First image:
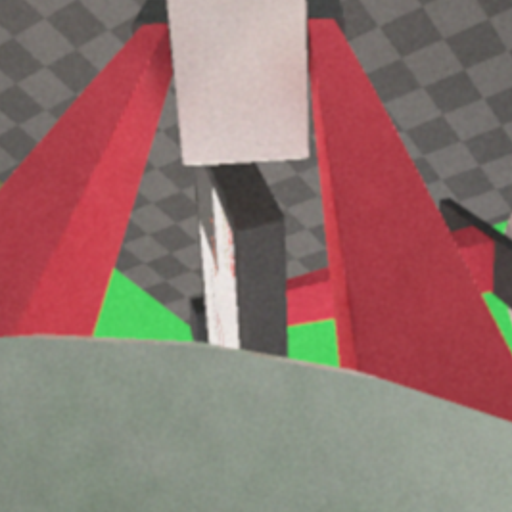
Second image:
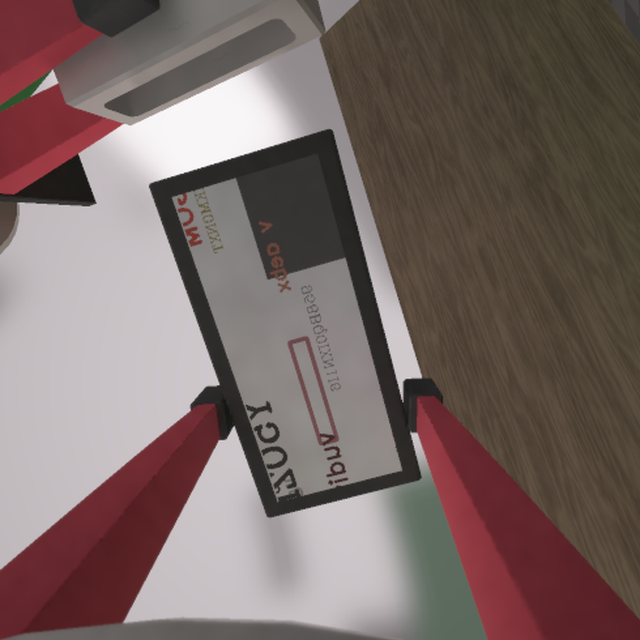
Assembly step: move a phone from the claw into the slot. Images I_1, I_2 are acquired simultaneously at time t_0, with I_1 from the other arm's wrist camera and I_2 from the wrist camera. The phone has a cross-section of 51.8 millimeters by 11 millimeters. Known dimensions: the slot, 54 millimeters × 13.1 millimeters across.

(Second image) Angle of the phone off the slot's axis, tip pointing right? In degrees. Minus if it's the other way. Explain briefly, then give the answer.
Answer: Tip at (242, 160)
50 mm back along its center line: (295, 334)
If it were straight, that would be at (295, 335)
The difference has a component of 0.4 px right
At about 3.33 px/mm, that's 0.4 / 3.33 = 0.1 mm
Its tail end leans asin(0.1 / 50) = 0° that way
Answer: 0
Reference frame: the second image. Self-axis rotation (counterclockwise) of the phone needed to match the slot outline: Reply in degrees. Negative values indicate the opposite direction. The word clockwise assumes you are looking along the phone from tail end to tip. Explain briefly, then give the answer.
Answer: Across its tip, its midline runs from (156, 187) to (331, 133)
Matched to the slot, that would run from (168, 190) to (327, 127)
So it's rolled about 15° clockwise
Answer: 15
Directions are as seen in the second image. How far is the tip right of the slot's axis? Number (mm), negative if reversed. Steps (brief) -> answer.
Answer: Tip at (242, 160), slot at (197, 73)
Gap along the axis ≈ 22.2 mm
Pushed straight in, it lands at (215, 72)
Its miss has a component of 18.2 px right
Scale that way ≈ 3.85 px/mm
Offset = 18.2 / 3.85 = 4.7 mm
Answer: 4.7
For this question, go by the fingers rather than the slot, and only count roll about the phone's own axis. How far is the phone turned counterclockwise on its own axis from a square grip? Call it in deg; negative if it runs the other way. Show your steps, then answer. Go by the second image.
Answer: Across its tip, its midline runs from (156, 187) to (331, 133)
Square in the fingers, that would run from (155, 186) to (331, 134)
So it's rolled about 1° counterclockwise
Answer: 1
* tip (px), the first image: (230, 158)
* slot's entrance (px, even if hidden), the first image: (240, 84)
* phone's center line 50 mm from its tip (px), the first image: (240, 315)
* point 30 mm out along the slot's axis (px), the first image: (247, 193)
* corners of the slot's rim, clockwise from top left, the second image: (99, 106), (278, 15), (299, 39), (134, 118)
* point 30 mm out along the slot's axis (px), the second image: (234, 193)
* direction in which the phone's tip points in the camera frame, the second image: [-0.27, -0.93, -0.24]
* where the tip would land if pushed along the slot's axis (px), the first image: (225, 77)
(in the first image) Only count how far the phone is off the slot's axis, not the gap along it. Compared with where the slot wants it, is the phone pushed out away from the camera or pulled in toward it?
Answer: Pushed out
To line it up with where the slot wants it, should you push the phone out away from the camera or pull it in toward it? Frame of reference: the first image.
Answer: Pull in
